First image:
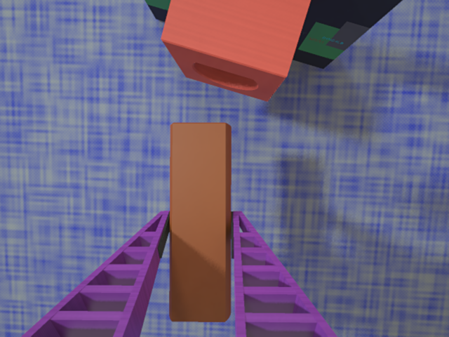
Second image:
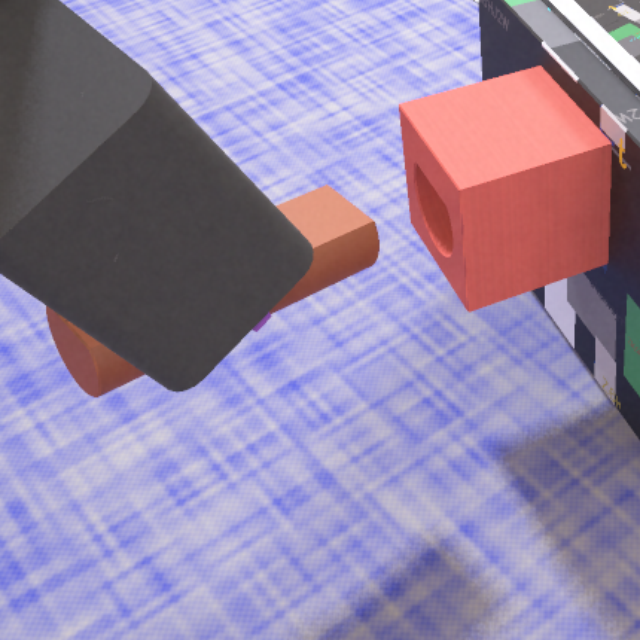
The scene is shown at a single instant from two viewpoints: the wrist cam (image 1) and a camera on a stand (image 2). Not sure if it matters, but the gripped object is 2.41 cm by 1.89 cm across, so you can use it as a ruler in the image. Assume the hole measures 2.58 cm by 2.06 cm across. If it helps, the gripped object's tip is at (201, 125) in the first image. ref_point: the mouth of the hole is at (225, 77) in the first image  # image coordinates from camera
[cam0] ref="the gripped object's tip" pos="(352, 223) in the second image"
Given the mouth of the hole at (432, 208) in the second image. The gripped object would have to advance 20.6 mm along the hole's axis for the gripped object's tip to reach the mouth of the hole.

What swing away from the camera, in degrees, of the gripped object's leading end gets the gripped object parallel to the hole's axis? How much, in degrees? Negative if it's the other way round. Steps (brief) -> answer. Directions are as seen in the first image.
If it were straight, the gripped object would be seen about 87° from end-on
It's seen about 79° from end-on
Its rear end leans 87 - 79 = 8° towards the camera, so its leading end points away from the camera
Answer: -8
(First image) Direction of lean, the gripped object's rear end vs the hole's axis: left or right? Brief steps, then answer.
Leading end at (201, 125)
50 mm back along its center line: (200, 252)
If it were straight, that would be at (167, 242)
The difference has a component of 33.8 px right
At about 2.48 px/mm, that's 33.8 / 2.48 = 13.6 mm
Its rear end leans asin(13.6 / 50) = 16° that way, so its leading end points left
Answer: right
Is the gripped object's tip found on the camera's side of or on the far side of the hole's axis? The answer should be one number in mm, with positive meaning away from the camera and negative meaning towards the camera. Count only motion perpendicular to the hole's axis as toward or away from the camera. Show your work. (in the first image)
The first image: leading end at (201, 125), hole at (225, 77)
The second image: leading end at (352, 223), hole at (432, 208)
Let g be the gap along the axis, d the offset away from the first image's camera, and s the offset to the right in the first image
s ≈ -3.8 mm
In the first image it looks 20.1 mm out along the axis: 0.97 g + 0.25 d = 20.1
In the second image it looks -2.3 mm across the axis (down is positive): 0.67 d + 0.74 s = -2.3
Solving: g = 20.5 mm, d = 0.8 mm
Answer: 0.8
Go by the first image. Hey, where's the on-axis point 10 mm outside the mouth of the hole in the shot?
(217, 102)
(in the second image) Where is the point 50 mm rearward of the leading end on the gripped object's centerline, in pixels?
(171, 304)
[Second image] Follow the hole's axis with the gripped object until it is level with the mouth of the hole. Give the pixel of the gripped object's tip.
(427, 200)
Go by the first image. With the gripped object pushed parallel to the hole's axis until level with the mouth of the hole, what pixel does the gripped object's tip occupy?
(215, 74)
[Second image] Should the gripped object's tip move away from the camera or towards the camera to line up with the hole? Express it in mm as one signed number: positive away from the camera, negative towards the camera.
-3.1
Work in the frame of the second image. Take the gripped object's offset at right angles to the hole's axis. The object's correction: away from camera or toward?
Toward the camera.
